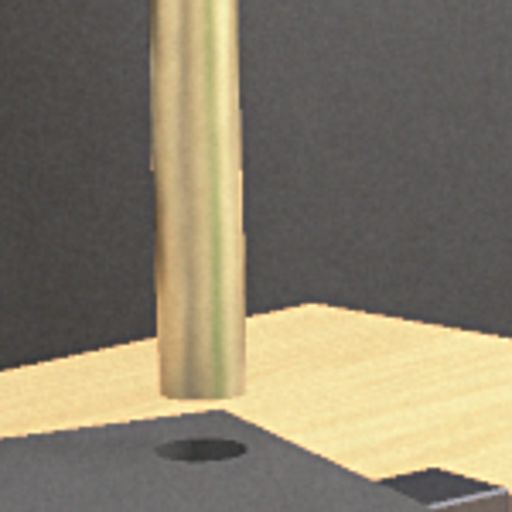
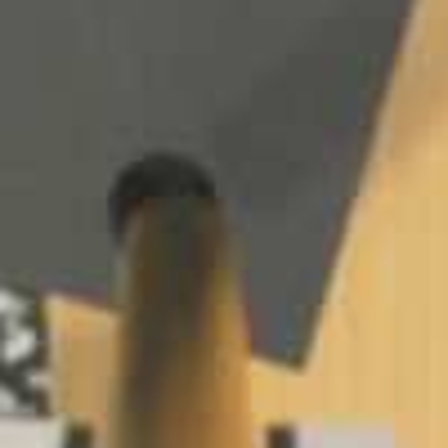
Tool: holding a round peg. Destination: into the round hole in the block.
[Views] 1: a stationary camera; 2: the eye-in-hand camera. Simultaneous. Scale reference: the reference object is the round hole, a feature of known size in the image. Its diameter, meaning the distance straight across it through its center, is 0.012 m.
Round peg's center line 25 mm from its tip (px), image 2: (179, 326)
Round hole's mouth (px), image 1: (201, 450)
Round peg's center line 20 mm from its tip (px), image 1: (198, 236)
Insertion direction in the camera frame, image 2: [0.03, 0.03, 1.00]
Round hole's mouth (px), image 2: (163, 210)
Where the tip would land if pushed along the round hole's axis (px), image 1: (204, 444)
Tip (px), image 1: (203, 392)
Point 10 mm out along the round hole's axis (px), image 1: (198, 372)
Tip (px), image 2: (179, 247)
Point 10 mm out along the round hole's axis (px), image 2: (159, 232)
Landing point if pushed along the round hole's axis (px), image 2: (180, 232)

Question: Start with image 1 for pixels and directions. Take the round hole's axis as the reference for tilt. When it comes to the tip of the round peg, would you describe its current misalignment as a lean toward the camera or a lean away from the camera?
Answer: Toward

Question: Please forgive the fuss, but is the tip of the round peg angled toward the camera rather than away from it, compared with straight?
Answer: Yes

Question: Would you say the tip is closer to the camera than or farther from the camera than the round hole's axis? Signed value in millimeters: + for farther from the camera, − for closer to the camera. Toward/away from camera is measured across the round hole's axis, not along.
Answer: 2.9
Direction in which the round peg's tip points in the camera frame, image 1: [0.03, 1.00, 0.03]
